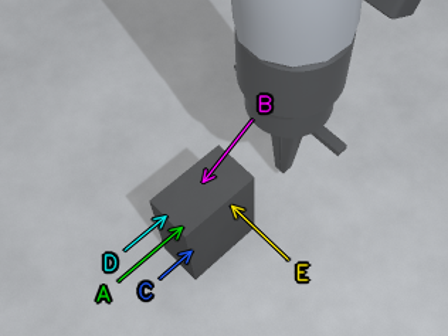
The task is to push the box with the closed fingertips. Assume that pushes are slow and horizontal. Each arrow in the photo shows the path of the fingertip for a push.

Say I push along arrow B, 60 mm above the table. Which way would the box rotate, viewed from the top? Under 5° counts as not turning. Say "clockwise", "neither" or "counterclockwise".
counterclockwise
